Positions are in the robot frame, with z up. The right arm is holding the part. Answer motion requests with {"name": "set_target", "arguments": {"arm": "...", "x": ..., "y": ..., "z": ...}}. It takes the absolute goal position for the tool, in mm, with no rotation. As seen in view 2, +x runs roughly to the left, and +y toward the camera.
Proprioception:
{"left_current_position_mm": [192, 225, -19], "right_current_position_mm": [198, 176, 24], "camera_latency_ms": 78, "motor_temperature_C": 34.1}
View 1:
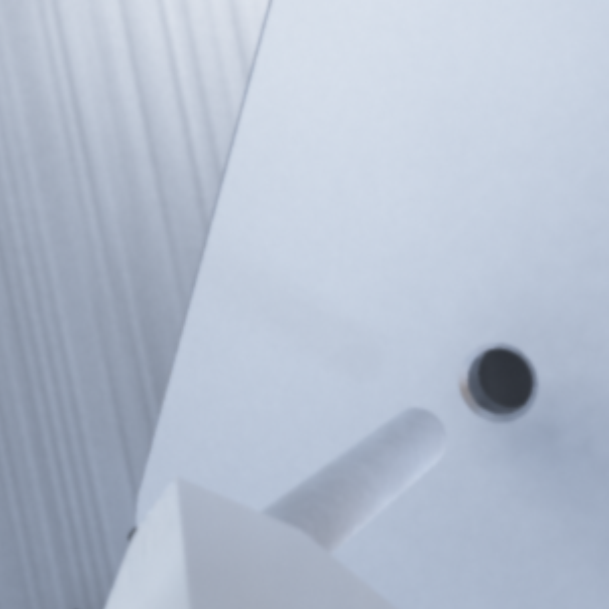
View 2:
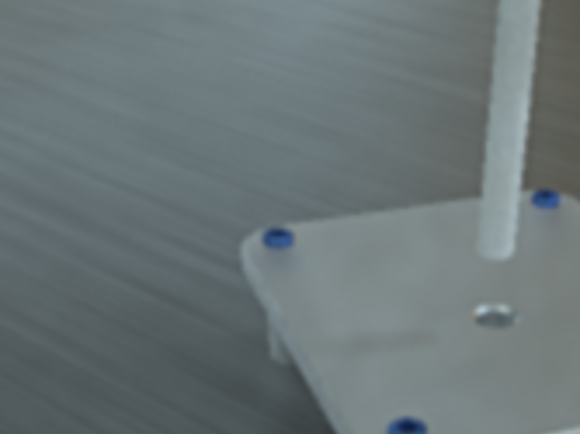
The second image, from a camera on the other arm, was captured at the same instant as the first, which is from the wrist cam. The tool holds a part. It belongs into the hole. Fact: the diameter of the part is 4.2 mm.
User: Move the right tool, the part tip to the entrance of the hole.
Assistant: {"name": "set_target", "arguments": {"arm": "right", "x": 197, "y": 173, "z": 14}}
